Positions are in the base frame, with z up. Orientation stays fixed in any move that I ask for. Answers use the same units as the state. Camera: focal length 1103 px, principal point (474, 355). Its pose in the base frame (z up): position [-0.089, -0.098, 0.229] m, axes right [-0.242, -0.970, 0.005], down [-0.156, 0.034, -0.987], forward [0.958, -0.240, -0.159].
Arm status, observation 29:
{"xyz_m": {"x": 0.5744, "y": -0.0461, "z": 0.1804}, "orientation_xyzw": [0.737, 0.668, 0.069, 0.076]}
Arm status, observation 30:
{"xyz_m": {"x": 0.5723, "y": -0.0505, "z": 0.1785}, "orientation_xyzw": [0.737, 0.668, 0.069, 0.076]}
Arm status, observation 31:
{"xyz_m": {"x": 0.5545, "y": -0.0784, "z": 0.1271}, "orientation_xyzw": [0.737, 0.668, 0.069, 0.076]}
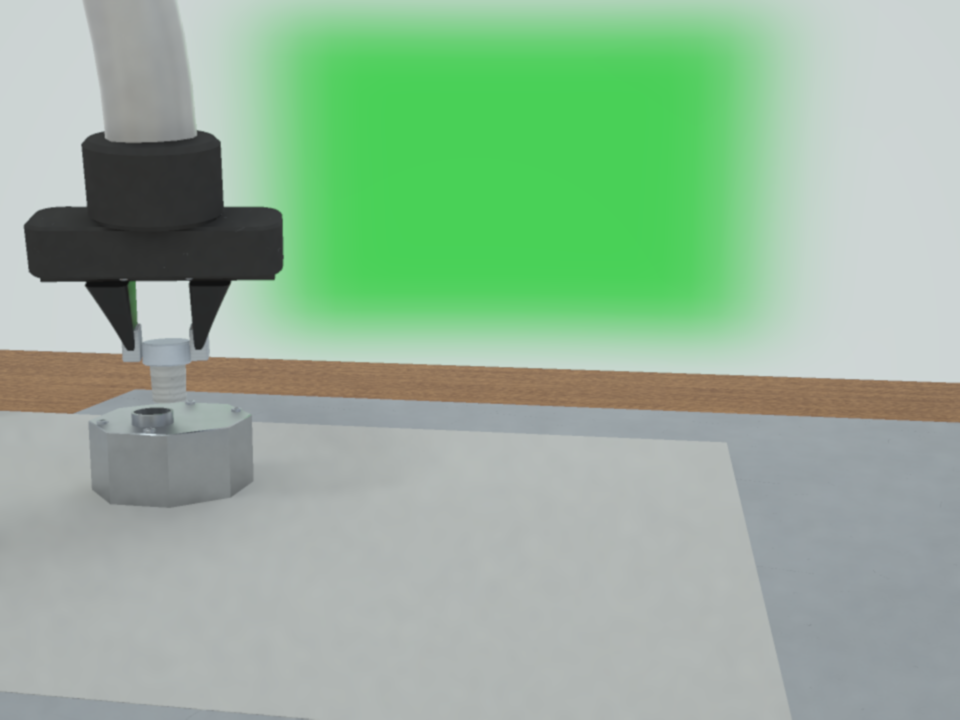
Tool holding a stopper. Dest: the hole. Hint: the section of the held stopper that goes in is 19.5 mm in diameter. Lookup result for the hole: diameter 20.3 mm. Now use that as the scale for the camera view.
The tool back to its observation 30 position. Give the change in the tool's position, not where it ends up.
{"x": 0.0178, "y": 0.0279, "z": 0.0514}
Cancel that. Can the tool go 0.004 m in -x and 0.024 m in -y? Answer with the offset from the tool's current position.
{"x": -0.0040, "y": -0.0240, "z": 0.0000}
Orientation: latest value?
[0.737, 0.668, 0.069, 0.076]
